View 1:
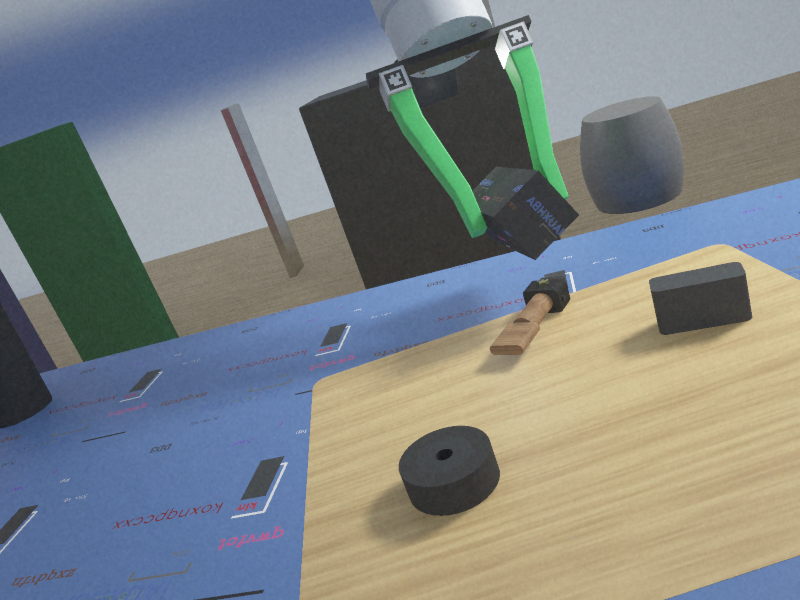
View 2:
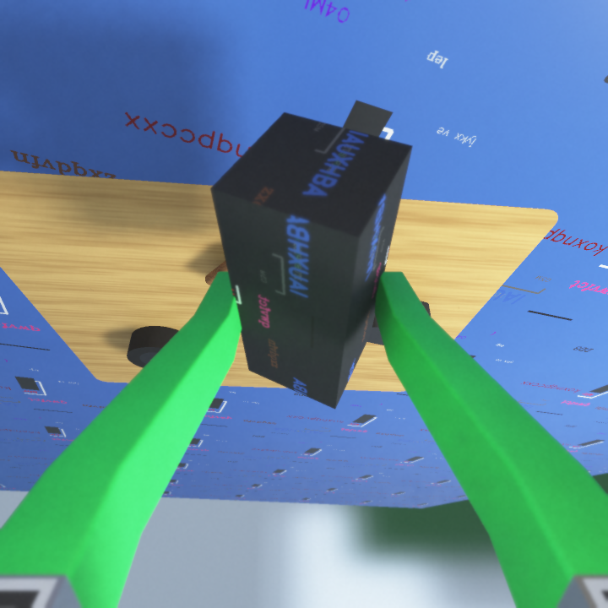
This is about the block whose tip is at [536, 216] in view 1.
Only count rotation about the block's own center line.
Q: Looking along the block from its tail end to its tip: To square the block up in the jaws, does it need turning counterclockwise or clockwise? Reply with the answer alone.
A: Counterclockwise
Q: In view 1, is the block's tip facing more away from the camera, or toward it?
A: Toward
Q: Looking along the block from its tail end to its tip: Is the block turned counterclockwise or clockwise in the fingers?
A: Clockwise
